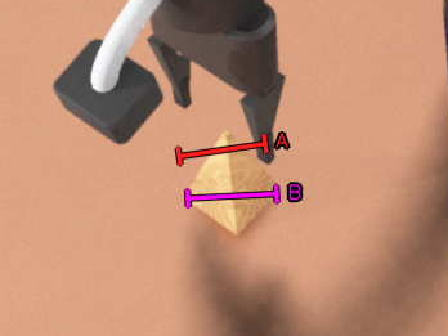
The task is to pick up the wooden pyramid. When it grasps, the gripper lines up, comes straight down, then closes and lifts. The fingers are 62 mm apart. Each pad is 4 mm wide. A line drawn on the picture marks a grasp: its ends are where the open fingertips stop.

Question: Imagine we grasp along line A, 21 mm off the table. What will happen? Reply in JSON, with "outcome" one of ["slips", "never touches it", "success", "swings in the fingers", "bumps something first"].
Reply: {"outcome": "slips"}
